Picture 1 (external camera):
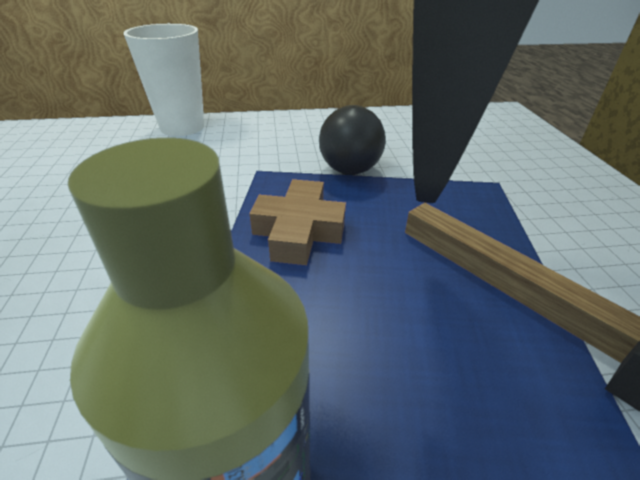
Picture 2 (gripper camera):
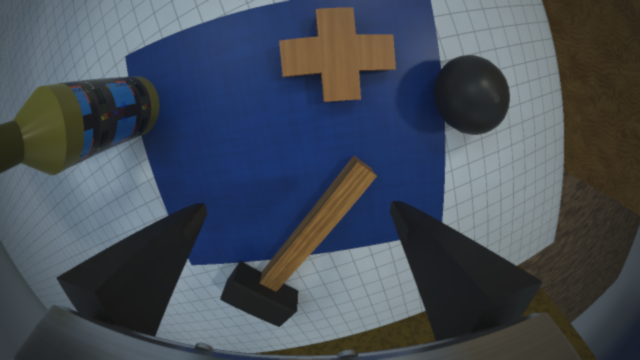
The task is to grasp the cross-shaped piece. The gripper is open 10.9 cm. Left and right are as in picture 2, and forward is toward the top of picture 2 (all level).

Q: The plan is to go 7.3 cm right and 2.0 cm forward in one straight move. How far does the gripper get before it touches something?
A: All the way
